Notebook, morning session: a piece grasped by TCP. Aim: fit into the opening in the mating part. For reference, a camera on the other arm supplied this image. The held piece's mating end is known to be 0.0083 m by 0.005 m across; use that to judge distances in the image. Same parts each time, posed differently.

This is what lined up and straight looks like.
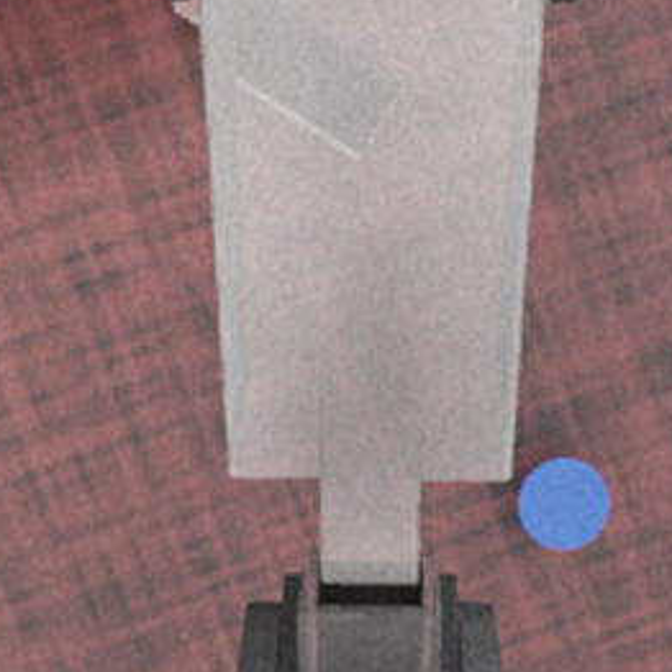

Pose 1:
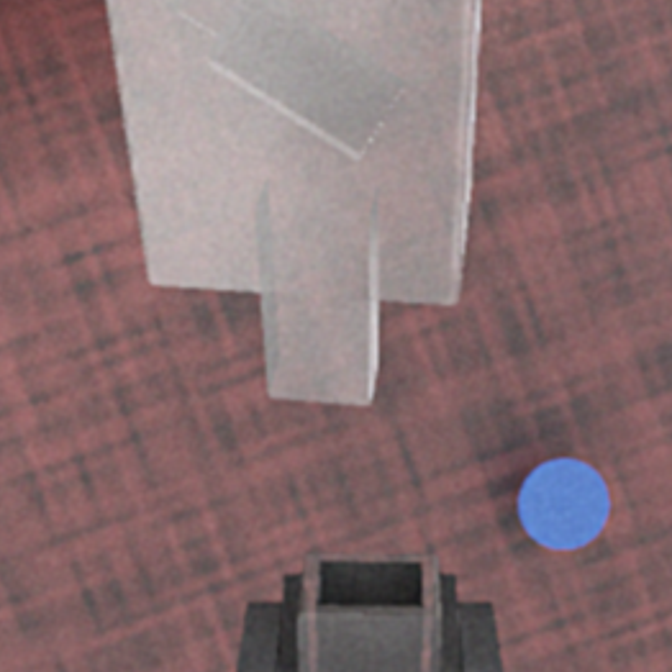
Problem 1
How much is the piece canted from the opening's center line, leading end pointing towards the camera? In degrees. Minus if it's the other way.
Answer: -11

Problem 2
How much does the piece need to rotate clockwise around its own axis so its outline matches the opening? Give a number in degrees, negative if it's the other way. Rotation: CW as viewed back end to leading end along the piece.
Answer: -6

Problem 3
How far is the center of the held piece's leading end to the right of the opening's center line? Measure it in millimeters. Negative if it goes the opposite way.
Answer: -4

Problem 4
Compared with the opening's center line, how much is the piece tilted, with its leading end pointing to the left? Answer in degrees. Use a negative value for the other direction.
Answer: -1

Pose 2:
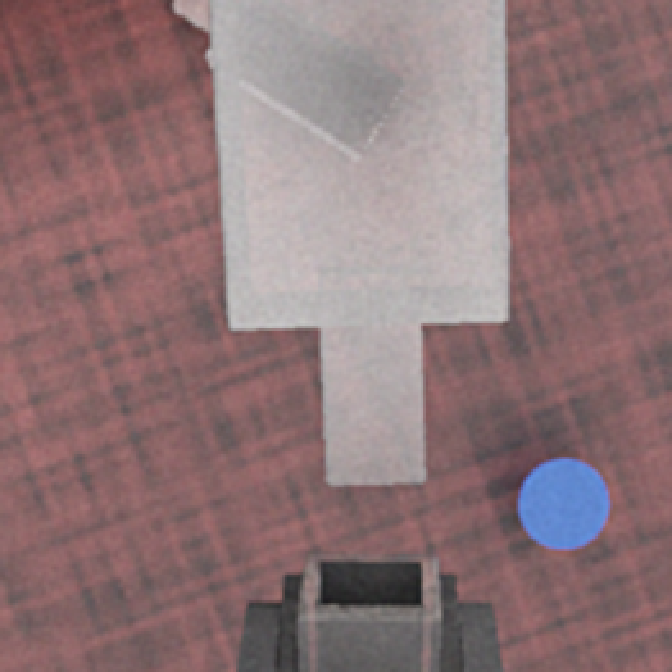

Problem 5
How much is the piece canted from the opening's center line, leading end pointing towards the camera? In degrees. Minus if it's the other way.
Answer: 15

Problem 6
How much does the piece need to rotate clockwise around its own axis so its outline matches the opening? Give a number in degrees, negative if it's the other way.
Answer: 0

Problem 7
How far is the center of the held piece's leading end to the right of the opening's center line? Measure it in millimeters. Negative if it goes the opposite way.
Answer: 1

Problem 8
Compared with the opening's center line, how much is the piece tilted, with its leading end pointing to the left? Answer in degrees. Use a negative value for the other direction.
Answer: -2

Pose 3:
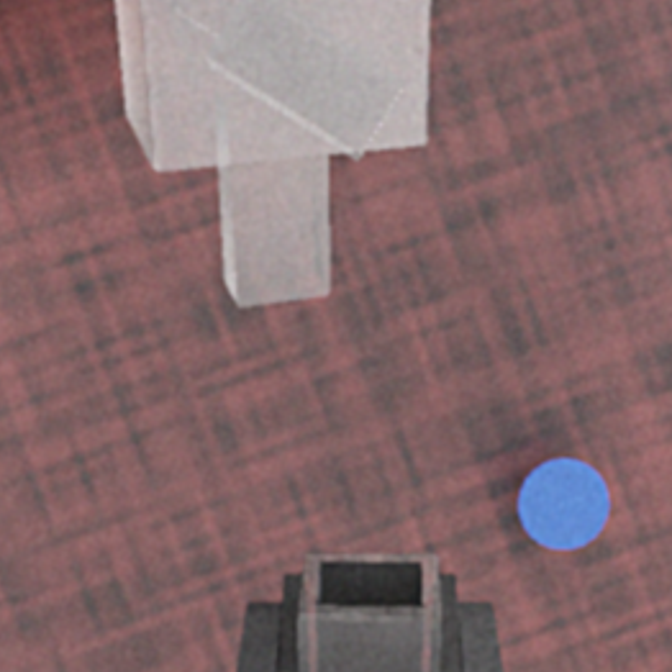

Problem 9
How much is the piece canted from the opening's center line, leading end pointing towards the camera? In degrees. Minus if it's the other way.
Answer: 0

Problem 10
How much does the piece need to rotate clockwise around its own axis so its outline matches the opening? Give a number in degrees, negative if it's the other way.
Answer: 19

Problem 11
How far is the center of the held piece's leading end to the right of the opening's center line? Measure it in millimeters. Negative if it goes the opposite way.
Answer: -8

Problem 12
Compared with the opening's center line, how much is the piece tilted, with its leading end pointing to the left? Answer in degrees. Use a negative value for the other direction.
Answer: 0

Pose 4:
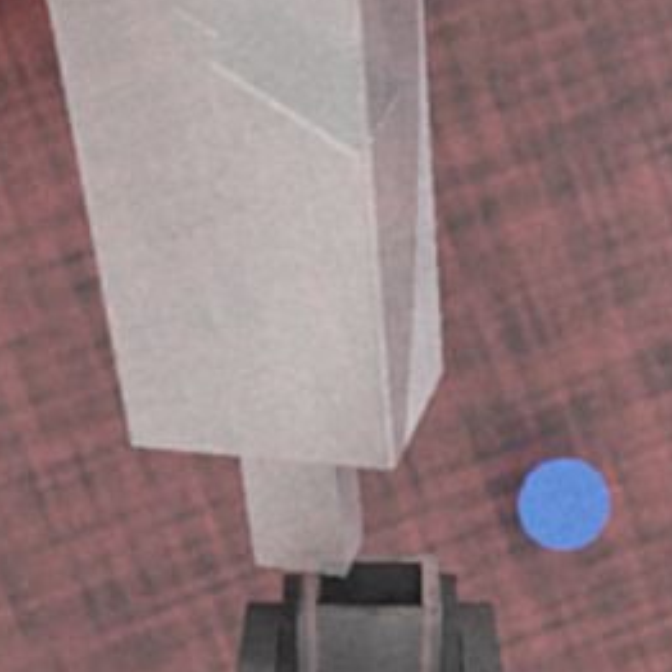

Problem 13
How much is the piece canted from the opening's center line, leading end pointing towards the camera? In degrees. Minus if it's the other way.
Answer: 2

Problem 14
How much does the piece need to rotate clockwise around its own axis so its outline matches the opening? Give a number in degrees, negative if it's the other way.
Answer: -15

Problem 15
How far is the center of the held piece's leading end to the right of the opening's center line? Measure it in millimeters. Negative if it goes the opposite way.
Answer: -5

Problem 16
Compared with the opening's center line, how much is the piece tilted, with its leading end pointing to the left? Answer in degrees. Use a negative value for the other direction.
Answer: -4
